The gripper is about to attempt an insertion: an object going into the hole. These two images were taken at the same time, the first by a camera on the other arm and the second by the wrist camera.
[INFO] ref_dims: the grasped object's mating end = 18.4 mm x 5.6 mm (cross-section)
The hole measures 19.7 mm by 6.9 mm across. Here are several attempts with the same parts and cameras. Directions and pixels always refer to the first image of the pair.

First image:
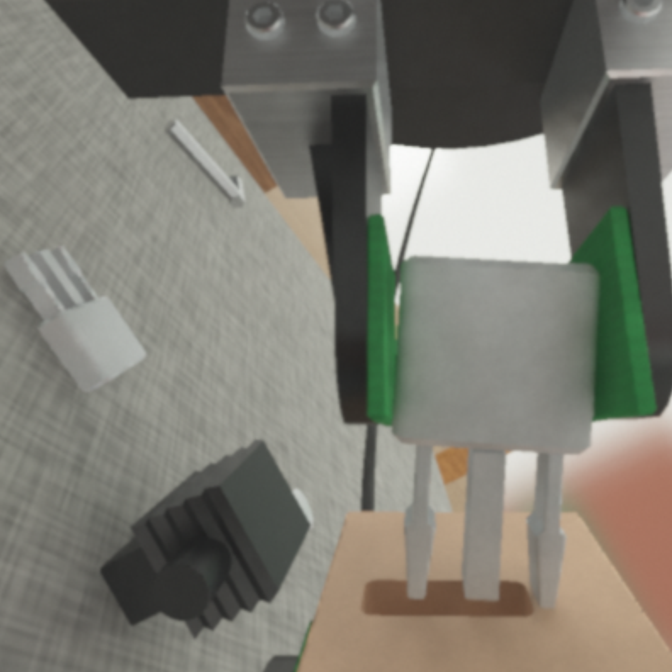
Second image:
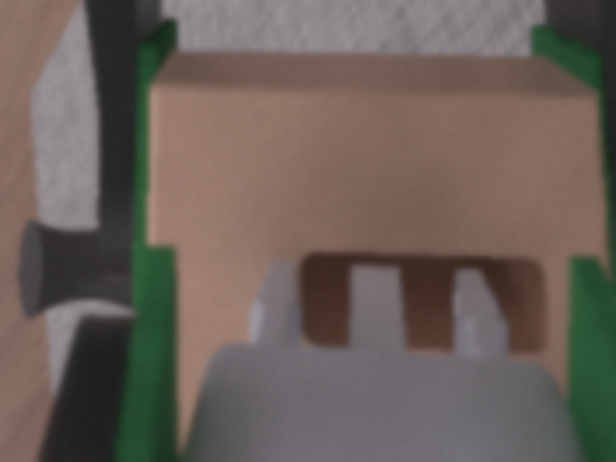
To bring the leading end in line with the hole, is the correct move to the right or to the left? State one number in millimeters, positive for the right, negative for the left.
-4
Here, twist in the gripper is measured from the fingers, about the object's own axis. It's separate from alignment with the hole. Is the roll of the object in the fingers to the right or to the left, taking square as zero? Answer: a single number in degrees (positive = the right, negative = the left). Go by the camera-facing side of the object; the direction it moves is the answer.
0

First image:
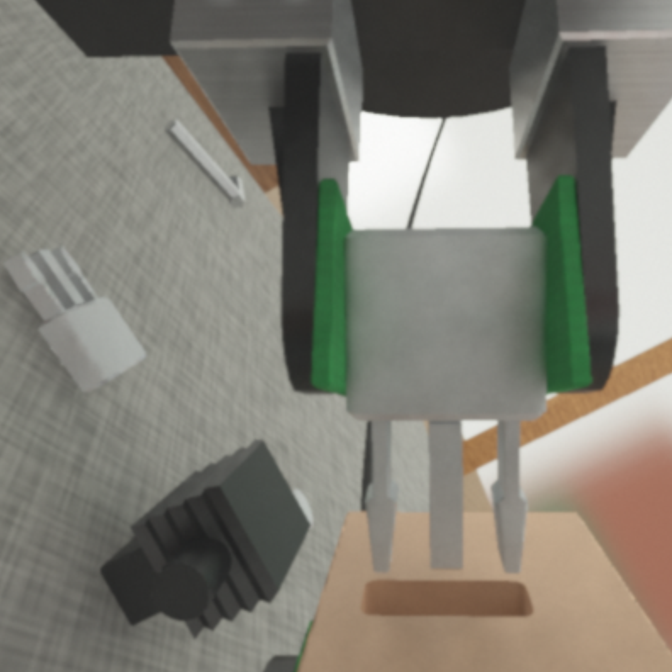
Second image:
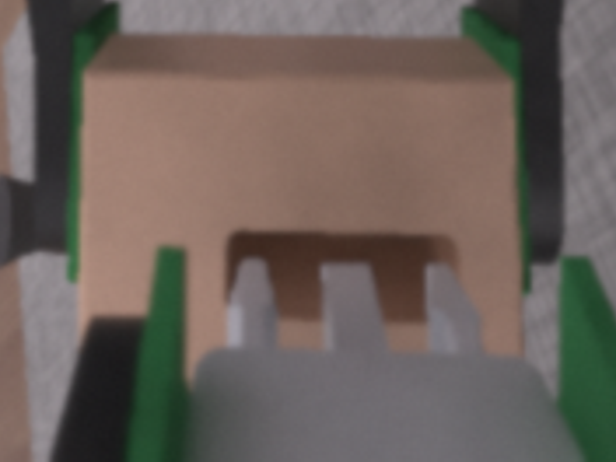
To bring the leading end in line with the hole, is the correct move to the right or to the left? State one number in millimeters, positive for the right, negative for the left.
0
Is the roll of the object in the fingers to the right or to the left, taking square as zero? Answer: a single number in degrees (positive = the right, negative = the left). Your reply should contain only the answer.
0

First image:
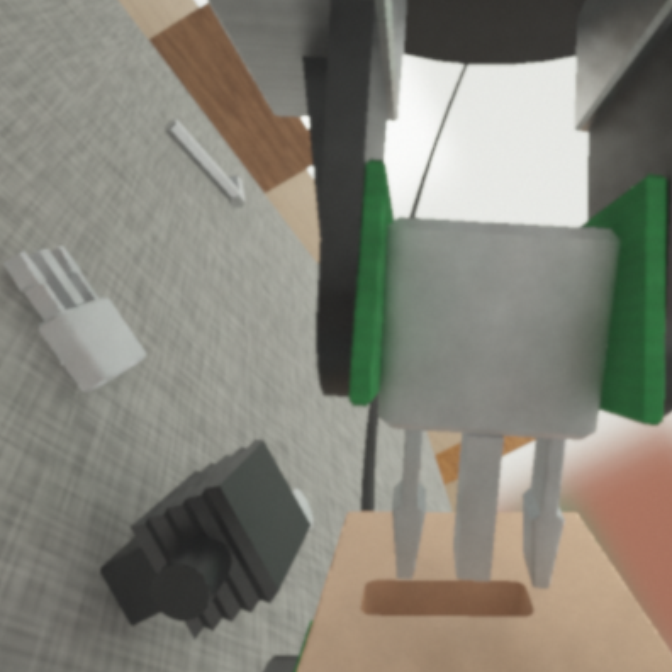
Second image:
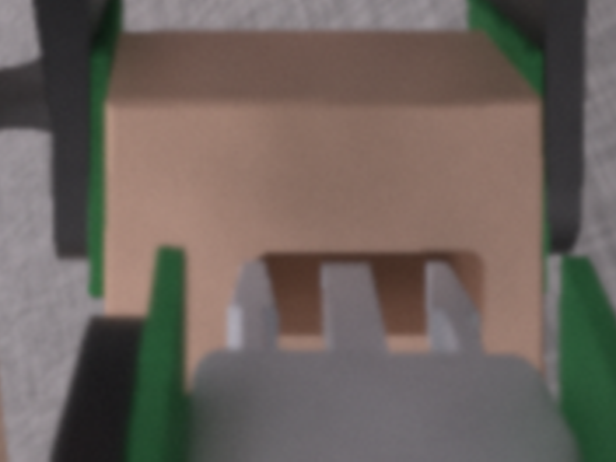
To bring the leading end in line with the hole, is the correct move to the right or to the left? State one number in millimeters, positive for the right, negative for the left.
-3
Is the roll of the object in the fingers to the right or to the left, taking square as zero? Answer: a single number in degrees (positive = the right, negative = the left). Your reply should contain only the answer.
0
